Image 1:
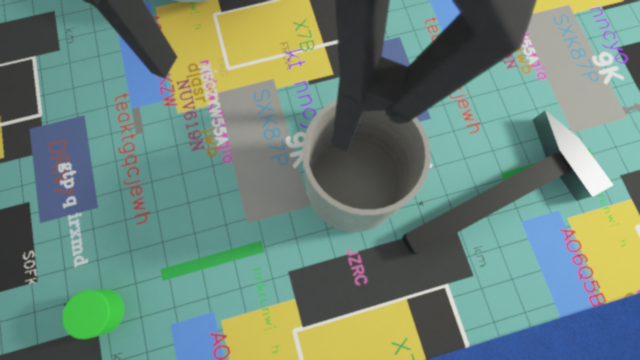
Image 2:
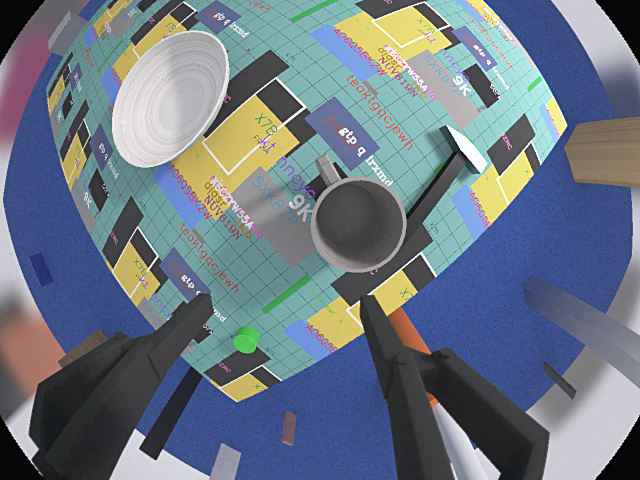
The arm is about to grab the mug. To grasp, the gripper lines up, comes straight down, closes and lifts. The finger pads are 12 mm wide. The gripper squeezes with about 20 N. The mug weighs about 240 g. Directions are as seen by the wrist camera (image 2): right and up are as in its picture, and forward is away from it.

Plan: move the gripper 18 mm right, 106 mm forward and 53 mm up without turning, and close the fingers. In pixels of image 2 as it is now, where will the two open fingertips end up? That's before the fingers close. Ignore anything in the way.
[277, 222] and [359, 221]

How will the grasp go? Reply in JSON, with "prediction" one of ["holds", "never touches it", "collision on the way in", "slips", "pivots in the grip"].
{"prediction": "holds"}

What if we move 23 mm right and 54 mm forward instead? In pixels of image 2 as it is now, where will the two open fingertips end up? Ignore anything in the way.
[271, 286] and [376, 284]

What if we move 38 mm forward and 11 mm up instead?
[235, 274] and [350, 274]

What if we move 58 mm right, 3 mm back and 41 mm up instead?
[315, 229] and [461, 228]

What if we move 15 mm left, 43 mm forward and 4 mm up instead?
[220, 281] and [328, 282]
